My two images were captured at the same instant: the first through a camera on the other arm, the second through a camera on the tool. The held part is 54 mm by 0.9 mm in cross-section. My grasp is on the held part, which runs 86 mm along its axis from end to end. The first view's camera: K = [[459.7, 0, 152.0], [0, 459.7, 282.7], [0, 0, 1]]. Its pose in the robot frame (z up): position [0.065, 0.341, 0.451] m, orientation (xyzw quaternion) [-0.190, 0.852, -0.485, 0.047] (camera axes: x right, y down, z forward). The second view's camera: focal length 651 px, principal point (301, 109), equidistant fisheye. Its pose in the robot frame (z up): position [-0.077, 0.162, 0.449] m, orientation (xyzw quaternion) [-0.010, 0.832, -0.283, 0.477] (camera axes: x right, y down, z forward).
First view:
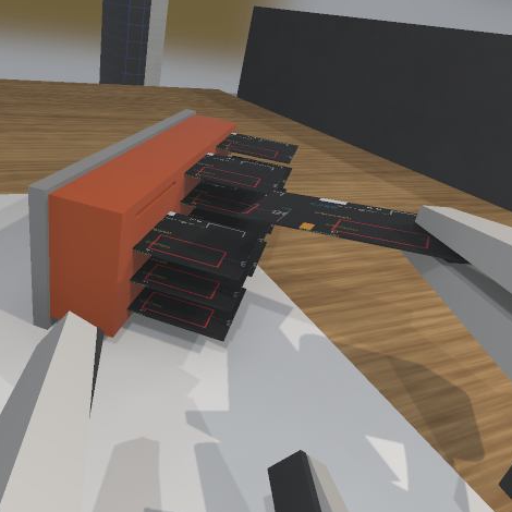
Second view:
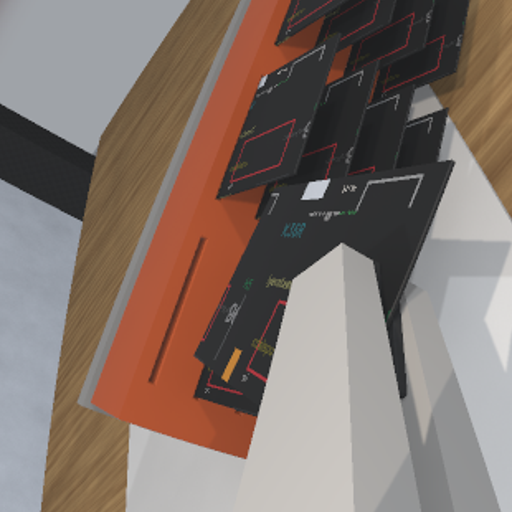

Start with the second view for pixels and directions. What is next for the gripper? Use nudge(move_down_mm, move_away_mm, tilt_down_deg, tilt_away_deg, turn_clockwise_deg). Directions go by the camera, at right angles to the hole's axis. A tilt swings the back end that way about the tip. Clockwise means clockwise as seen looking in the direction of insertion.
nudge(11.5, 1.7, -6, 10, -3)
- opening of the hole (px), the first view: (157, 197)
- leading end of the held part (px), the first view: (256, 202)
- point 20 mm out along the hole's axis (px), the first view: (195, 207)
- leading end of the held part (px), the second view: (235, 271)
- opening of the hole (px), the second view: (178, 309)
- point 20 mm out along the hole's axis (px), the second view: (202, 310)
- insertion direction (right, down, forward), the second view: [-0.54, 0.25, 0.80]
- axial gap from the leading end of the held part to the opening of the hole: 0.0476 m
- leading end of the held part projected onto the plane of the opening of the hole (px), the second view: (173, 276)
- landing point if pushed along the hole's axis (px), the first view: (166, 180)

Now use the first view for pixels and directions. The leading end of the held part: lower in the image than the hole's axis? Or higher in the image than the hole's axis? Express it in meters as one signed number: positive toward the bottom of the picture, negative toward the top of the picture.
-0.0093

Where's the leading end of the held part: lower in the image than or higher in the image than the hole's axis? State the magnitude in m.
higher, 0.0093 m
